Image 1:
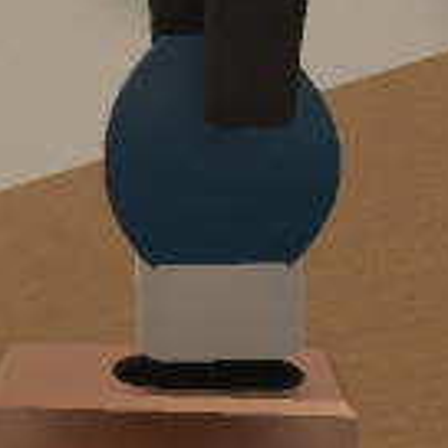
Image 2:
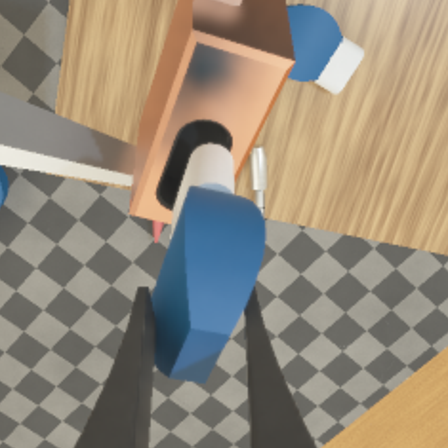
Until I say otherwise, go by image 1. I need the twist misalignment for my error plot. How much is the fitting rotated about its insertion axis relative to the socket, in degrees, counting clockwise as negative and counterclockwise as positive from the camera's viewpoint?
3°
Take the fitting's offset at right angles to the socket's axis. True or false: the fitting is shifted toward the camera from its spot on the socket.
False
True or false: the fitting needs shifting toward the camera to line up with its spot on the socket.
True
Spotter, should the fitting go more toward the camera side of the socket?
Yes
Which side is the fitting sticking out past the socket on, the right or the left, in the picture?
right
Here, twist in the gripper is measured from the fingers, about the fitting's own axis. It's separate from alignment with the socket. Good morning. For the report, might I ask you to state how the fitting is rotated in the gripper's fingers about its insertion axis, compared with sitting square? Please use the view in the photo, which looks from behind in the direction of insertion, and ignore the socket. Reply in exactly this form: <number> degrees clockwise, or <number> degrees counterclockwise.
19 degrees clockwise
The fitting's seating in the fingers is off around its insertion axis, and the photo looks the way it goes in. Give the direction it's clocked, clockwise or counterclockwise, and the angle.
clockwise, 19°
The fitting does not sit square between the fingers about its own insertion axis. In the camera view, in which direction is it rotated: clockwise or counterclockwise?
Clockwise
